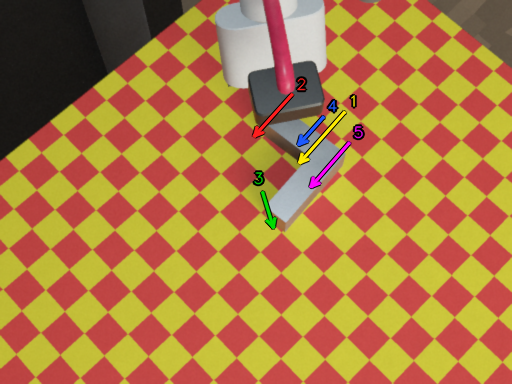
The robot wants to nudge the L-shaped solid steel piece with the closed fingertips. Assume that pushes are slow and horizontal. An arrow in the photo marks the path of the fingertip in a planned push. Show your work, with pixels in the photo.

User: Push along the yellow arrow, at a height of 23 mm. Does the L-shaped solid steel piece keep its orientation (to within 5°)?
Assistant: Center of mass: (299, 164)
Path: (344, 112) to (299, 162)
Looking along the push, its line passes 1 mm left of the center of mass.
That leaves almost no lever to turn it.
Answer: Yes.
